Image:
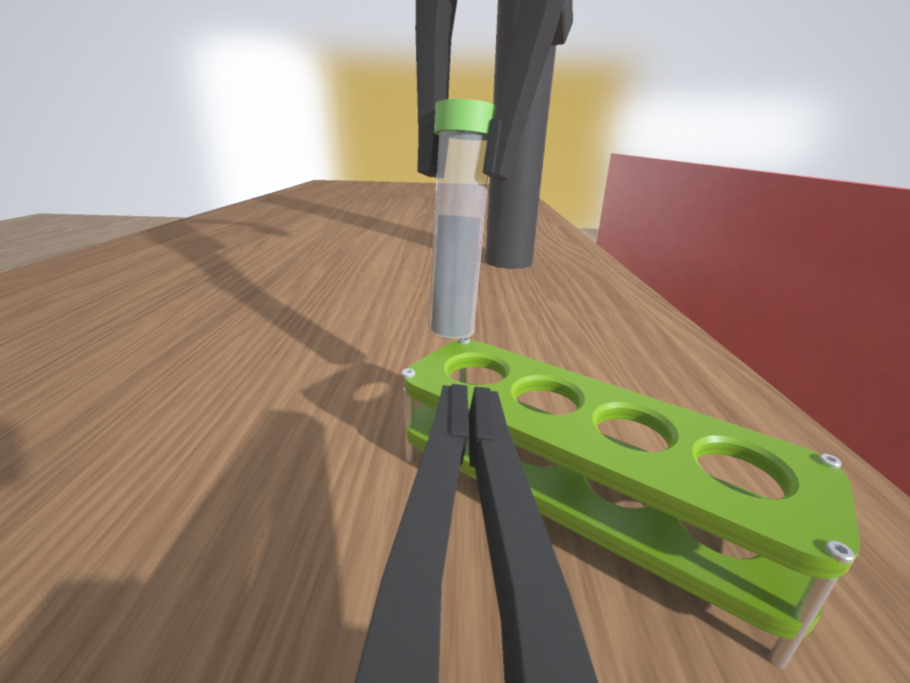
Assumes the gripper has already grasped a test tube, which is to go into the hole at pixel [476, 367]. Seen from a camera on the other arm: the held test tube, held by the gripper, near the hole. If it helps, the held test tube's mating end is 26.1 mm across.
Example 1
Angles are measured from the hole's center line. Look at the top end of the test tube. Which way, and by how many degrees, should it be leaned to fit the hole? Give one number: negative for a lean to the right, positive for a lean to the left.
+2.9°
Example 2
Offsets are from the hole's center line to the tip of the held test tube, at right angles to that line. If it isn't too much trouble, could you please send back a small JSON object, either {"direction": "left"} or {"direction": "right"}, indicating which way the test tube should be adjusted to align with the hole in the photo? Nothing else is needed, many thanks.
{"direction": "right"}
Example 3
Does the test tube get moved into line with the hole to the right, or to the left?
right
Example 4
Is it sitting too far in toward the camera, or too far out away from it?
Too far out away from it
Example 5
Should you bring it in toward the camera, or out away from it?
In toward the camera
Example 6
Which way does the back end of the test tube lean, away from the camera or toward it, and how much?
Away from the camera, 8.2 degrees.
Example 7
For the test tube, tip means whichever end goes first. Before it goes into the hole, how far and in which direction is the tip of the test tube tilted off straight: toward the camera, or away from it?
8.2° toward the camera
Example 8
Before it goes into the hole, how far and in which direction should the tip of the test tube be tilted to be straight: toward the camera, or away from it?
8.2° away from the camera
